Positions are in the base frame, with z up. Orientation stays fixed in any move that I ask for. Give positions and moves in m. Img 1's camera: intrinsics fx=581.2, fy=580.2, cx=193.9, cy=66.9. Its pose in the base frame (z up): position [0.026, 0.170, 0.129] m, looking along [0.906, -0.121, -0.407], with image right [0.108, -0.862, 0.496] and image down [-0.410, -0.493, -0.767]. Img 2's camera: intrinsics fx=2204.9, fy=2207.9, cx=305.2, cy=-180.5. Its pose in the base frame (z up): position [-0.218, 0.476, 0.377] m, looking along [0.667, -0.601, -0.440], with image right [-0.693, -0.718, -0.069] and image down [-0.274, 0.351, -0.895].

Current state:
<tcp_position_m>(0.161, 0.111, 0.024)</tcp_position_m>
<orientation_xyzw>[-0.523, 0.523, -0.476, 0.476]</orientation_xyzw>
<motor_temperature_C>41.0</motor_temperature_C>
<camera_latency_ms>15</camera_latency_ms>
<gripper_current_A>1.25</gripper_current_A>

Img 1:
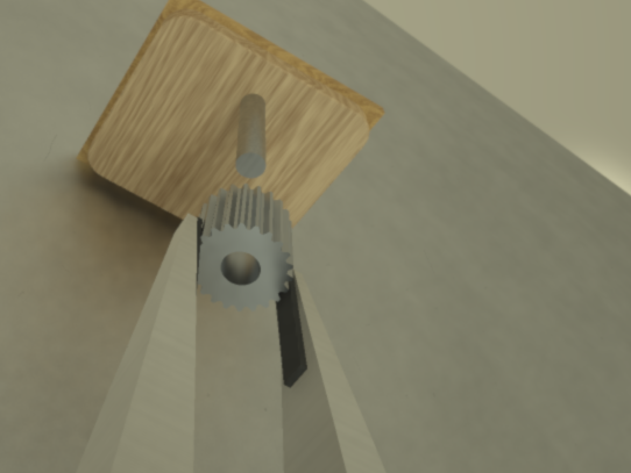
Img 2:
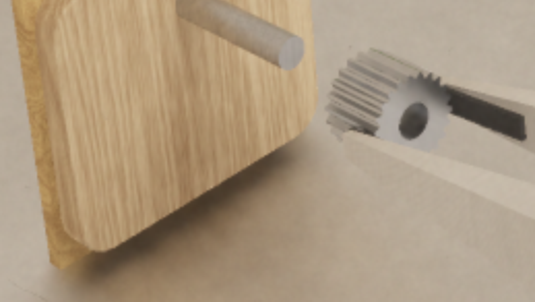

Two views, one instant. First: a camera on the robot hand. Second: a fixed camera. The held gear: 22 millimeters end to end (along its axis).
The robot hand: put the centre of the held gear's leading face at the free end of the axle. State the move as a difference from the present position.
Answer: (0.030, 0.000, 0.002)
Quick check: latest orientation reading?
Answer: [-0.523, 0.523, -0.476, 0.476]
